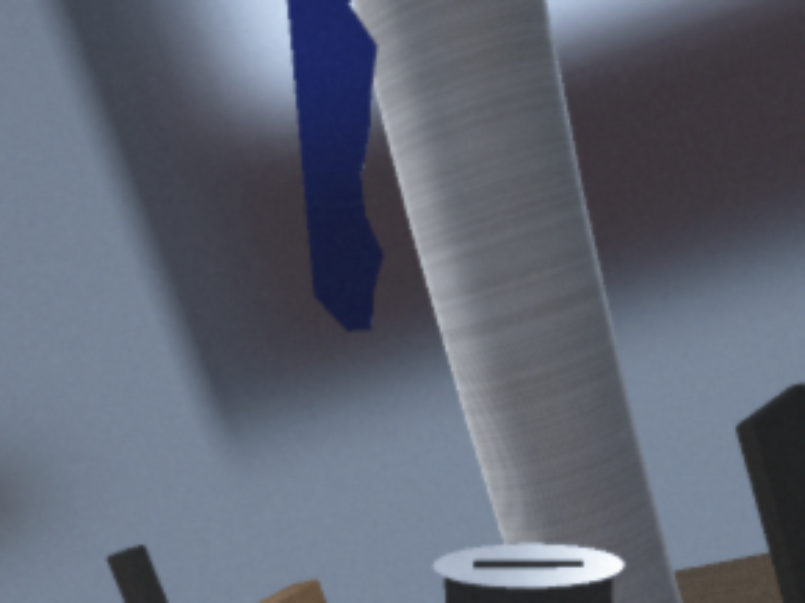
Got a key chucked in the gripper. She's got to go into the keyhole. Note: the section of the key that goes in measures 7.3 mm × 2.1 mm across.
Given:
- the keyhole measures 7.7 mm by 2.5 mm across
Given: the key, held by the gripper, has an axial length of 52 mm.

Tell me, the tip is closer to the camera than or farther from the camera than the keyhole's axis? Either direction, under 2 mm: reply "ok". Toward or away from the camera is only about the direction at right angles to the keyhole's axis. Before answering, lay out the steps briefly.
Tip at (360, 330), keyhole at (528, 564)
Gap along the axis ≈ 14.7 mm
Pushed straight in, it lands at (367, 495)
Its miss has a component of 70.2 px farther from the camera
Scale that way ≈ 2.4 px/mm
Offset = 70.2 / 2.4 = 29.3 mm
Final answer: Farther
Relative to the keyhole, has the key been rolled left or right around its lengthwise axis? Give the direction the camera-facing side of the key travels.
Right
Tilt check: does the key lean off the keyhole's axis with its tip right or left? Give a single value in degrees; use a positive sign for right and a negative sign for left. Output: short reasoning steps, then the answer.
Tip at (360, 330)
20 mm back along its center line: (339, 84)
If it were straight, that would be at (348, 84)
The difference has a component of 9.1 px left
At about 12.17 px/mm, that's 9.1 / 12.17 = 0.7 mm
Its rear end leans asin(0.7 / 20) = 2° that way, so its tip points right
Final answer: 2
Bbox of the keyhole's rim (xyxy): [472, 560, 584, 568]
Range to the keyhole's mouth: 8.6 cm
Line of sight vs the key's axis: 88°
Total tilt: 2°
